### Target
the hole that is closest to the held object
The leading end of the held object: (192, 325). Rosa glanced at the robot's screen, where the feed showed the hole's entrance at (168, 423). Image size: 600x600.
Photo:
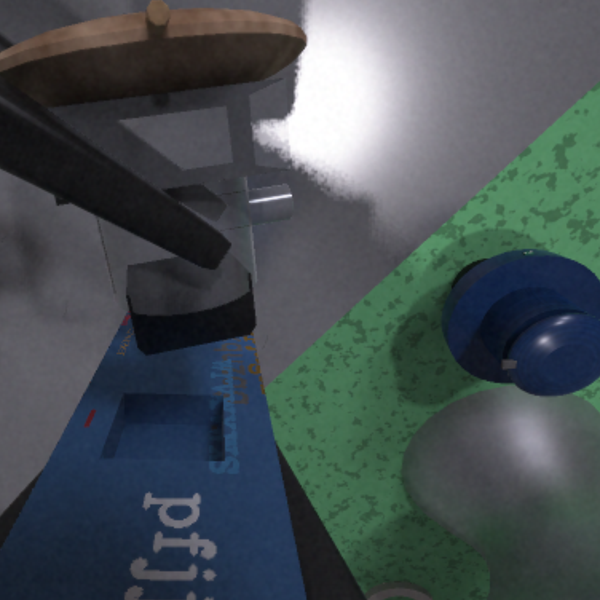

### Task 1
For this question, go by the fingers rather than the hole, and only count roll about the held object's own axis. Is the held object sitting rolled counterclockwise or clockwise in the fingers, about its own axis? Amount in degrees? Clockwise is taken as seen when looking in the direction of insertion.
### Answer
Counterclockwise, 10.4°
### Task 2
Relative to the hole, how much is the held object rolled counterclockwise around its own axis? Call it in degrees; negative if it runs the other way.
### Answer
10.0
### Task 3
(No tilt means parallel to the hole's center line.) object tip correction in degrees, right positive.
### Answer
-9.7
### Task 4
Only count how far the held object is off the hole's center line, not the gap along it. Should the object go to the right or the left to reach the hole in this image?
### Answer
The left
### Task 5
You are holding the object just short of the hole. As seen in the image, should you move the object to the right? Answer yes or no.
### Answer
No
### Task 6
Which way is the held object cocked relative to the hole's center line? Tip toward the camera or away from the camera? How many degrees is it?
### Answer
Away, 0.1°
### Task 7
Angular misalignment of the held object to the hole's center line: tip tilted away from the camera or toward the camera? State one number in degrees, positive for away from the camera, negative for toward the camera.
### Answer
0.1
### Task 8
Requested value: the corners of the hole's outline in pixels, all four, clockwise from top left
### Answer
(123, 392), (223, 395), (225, 461), (99, 458)
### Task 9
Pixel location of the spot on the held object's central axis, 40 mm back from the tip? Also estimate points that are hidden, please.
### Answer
(154, 102)
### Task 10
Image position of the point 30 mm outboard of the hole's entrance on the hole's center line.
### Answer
(167, 290)
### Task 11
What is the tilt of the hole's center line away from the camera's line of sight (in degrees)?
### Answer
55.4°
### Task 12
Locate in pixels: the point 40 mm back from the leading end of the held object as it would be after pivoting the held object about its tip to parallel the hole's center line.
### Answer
(195, 101)
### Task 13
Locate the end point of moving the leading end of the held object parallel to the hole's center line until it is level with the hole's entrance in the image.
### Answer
(191, 423)
